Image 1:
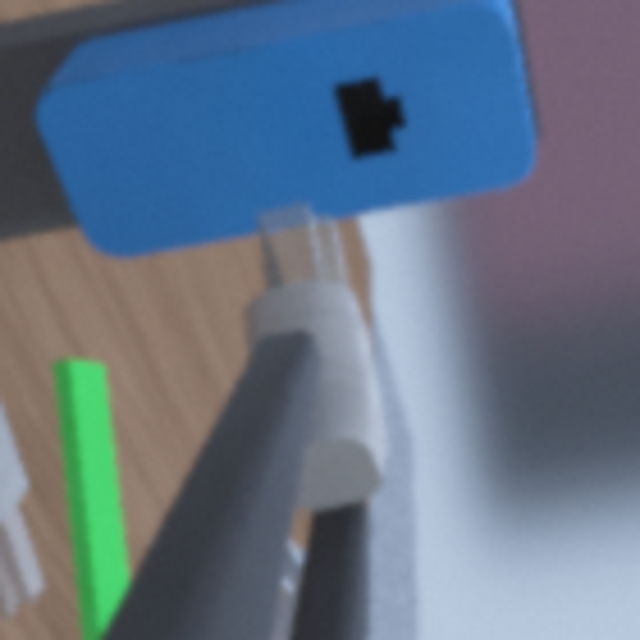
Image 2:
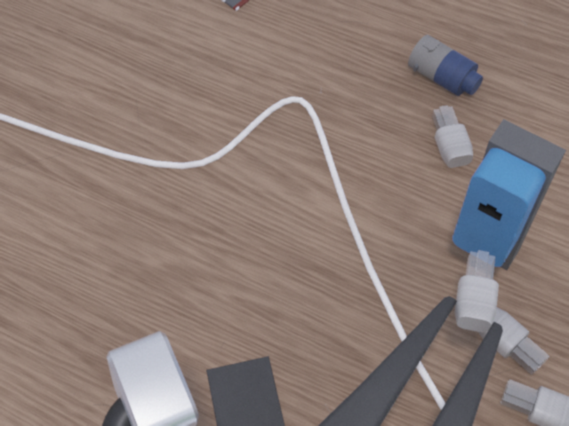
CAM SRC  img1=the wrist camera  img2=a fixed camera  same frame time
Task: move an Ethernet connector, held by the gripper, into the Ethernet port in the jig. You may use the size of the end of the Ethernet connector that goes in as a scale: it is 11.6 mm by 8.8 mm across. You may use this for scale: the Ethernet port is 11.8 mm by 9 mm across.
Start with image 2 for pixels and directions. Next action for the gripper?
Tilt the Ethernet connector's rear end 20 degrees left and 8 degrees farther from the camera, pivoting on its tip. Move the Ethernet connector 7.9 mm left and 9.9 mm closer to the camera. Then push it straight in.
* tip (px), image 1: [293, 234]
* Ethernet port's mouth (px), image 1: [365, 118]
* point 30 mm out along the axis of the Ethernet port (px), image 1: [355, 218]
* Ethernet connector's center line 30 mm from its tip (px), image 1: [321, 426]
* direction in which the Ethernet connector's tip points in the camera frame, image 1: [-0.19, -0.76, 0.62]
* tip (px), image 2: [481, 257]
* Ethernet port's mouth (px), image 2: [489, 211]
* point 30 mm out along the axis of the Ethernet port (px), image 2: [459, 259]
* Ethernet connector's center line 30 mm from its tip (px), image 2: [475, 311]
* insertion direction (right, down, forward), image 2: [0.56, -0.72, 0.41]
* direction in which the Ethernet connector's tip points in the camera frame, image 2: [0.22, -0.79, 0.57]
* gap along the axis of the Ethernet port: 17.7 mm
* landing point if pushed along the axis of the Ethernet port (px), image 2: [498, 229]
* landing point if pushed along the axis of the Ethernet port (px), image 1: [304, 175]
